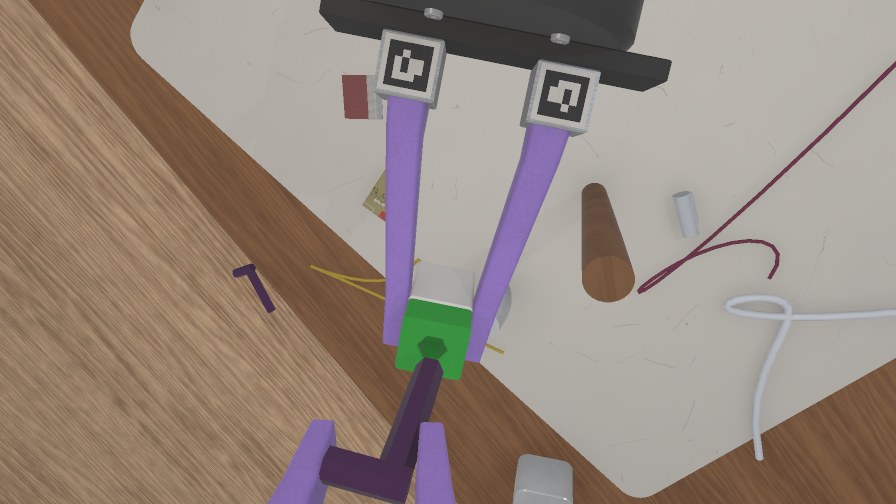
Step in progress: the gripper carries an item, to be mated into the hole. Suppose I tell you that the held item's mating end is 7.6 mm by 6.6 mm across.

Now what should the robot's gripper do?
Swing the item's tail end 6° right, pivoting on its leading end. Shift the item 1 mm away from the camera. Then guide it straight in.

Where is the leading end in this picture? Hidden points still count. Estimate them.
[430, 367]

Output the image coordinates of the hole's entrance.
[432, 349]

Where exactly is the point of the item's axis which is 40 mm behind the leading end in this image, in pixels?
[389, 485]

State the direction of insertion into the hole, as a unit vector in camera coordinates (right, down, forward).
[0.08, -0.40, 0.91]

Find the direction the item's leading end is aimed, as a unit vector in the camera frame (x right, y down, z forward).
[0.18, -0.38, 0.91]

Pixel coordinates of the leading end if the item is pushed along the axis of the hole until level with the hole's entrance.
[433, 347]

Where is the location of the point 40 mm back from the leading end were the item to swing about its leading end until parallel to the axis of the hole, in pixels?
[408, 490]

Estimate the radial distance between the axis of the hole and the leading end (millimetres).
1 mm
